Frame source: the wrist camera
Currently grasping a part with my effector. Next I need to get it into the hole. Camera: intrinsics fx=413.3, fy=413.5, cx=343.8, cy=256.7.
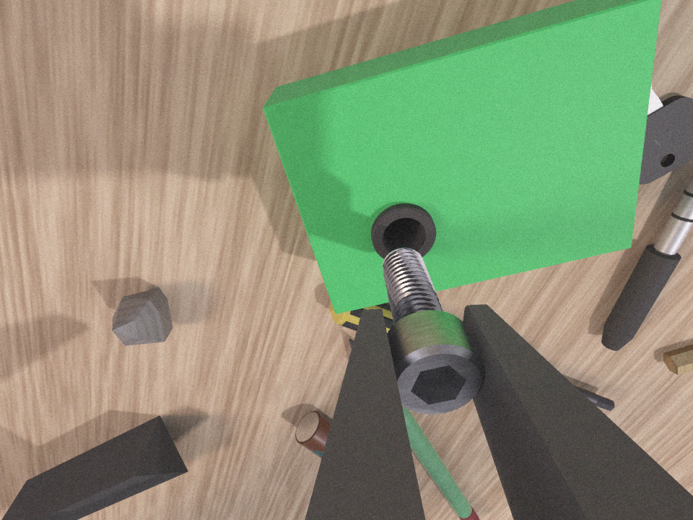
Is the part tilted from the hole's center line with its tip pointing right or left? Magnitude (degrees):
0°

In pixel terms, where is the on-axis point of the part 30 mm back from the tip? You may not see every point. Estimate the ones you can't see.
[428, 352]

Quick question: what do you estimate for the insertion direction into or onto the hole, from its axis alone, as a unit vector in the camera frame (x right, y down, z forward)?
[-0.03, -0.52, 0.85]

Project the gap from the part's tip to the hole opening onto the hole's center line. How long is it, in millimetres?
7.2 mm

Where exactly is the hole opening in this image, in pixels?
[404, 237]

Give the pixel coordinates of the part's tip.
[402, 264]

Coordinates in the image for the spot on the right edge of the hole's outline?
[425, 231]

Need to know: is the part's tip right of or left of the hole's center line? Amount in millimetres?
Left, 2.3 mm

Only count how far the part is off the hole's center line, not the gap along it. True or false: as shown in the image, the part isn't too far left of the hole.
False

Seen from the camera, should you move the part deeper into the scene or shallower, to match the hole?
Shallower

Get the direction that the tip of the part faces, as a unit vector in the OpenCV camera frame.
[-0.03, -0.50, 0.87]

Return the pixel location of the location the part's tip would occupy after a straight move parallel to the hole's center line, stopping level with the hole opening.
[398, 249]

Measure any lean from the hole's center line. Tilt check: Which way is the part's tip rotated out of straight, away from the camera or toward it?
The tip is rotated 2° away from the camera.

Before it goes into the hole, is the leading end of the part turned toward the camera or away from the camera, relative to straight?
away

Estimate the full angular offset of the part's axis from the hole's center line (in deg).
2°
